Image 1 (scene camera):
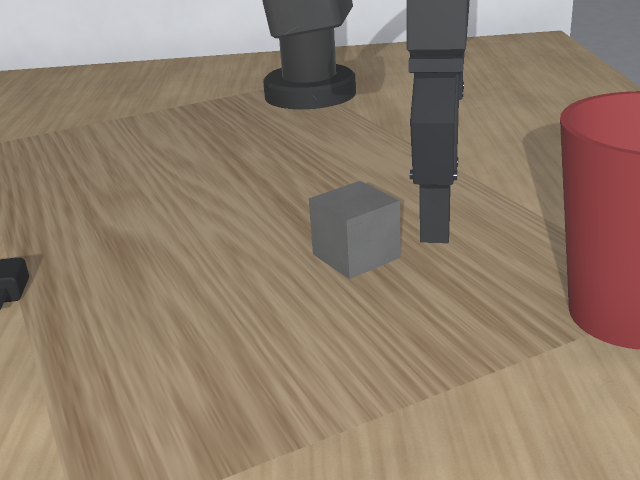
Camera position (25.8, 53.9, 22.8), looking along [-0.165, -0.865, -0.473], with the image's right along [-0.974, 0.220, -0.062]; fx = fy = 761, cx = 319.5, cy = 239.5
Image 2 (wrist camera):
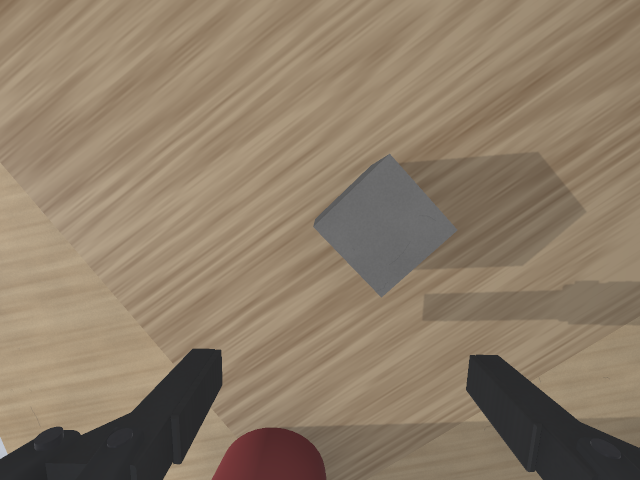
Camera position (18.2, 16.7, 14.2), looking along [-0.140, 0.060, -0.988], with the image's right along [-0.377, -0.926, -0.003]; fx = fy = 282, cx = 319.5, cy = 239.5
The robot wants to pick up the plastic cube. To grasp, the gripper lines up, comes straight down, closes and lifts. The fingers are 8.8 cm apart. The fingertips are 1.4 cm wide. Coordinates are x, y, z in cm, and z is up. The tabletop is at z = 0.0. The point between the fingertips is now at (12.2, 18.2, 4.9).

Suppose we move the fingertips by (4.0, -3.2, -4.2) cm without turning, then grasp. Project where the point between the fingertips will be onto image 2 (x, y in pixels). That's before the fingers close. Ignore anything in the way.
(368, 221)

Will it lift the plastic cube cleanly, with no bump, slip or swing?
Yes.
